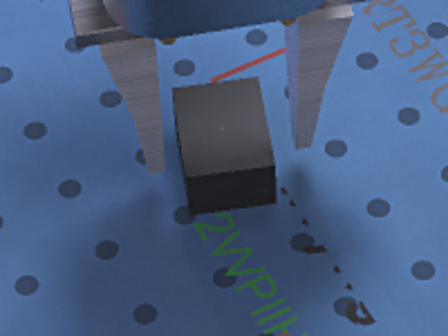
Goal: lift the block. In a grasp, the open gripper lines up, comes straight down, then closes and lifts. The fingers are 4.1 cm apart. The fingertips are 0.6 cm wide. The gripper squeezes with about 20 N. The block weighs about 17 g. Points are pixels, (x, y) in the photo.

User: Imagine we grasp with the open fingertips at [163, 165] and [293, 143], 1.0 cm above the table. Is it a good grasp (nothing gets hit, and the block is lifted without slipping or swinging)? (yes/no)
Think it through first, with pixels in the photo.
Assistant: Way in: clear.
The fingers overlap it by 0.9 cm from their tips.
Width at the pads: 2.7 cm
Once gripped, the pads press on it head-on.
Weight: about 17 g
Center of mass: [224, 145], 0.4 cm horizontally from the middle of where it's gripped
The pads can hold that.
Answer: yes
